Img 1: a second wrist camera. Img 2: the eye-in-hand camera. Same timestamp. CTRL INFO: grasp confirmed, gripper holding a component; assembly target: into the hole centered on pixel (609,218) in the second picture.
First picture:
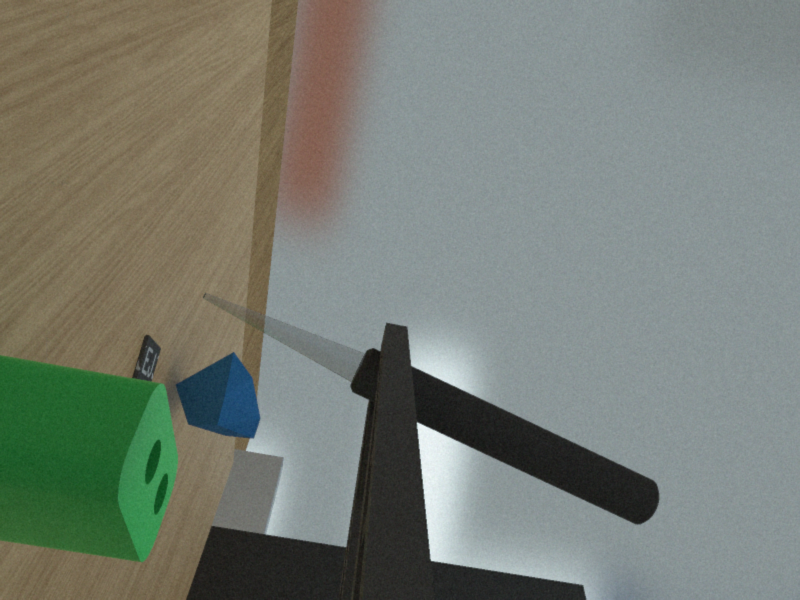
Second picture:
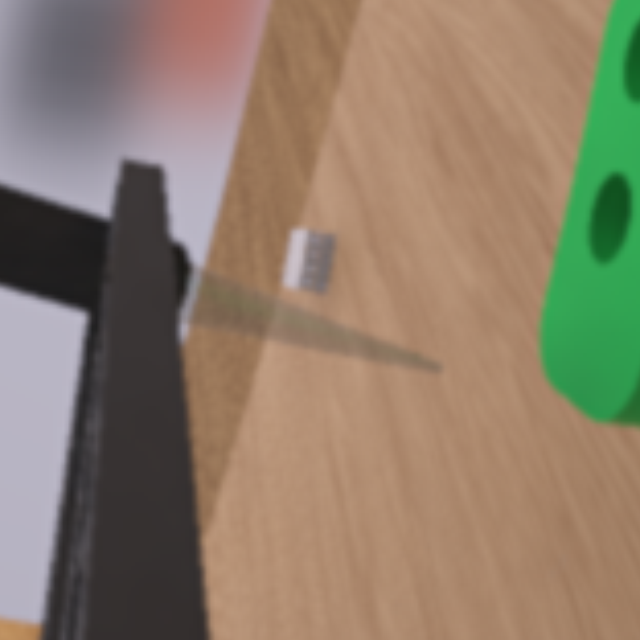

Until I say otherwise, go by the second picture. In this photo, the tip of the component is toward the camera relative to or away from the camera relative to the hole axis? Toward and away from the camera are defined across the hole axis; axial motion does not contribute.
away
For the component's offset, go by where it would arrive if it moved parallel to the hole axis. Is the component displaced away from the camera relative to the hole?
Yes
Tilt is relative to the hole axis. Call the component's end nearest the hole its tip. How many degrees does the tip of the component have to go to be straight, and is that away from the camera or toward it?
13°, toward the camera
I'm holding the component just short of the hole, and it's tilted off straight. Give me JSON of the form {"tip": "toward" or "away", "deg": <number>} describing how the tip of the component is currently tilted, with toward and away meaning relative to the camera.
{"tip": "away", "deg": 13}
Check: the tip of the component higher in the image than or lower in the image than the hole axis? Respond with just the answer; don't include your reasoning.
lower
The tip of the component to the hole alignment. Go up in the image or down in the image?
up
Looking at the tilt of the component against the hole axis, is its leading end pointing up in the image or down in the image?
down
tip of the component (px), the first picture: (204, 295)
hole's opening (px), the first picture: (153, 461)
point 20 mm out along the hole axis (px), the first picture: (244, 477)
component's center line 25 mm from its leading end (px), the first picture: (309, 344)
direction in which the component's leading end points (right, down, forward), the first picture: [-0.90, -0.43, -0.07]
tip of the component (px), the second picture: (440, 368)
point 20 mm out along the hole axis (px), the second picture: (430, 184)
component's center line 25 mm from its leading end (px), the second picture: (267, 317)
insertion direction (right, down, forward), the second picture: [0.98, 0.19, 0.08]
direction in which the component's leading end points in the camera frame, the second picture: [0.90, 0.32, 0.29]
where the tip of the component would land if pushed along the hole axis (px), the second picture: (471, 373)
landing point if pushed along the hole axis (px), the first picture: (184, 291)
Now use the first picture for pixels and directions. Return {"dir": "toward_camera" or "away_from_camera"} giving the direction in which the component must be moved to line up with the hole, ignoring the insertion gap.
{"dir": "away_from_camera"}
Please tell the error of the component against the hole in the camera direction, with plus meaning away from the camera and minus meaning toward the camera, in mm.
-7.2 mm
